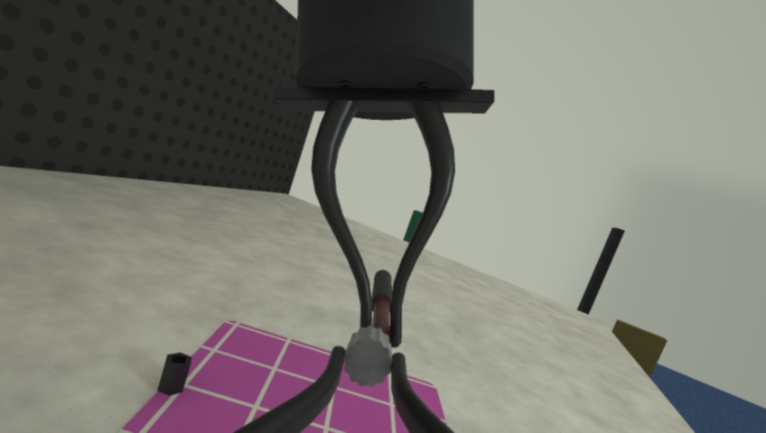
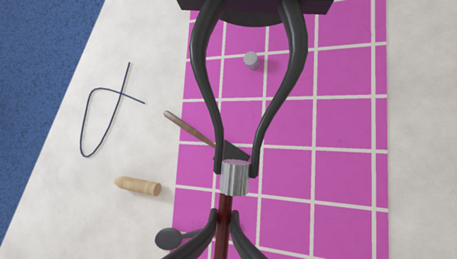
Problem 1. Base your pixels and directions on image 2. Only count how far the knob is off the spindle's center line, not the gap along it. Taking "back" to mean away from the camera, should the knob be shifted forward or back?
forward

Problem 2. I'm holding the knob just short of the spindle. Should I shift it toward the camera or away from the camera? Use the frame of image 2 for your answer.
I should shift it toward the camera.

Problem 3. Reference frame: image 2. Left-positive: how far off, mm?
-4 mm

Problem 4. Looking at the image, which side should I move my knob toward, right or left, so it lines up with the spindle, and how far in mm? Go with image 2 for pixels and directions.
Left, 4 mm

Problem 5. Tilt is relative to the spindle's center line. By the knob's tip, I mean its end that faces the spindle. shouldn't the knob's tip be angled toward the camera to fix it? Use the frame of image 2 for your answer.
yes

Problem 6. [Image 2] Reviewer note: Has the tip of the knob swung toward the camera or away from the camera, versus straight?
The tip has swung 5° away from the camera.
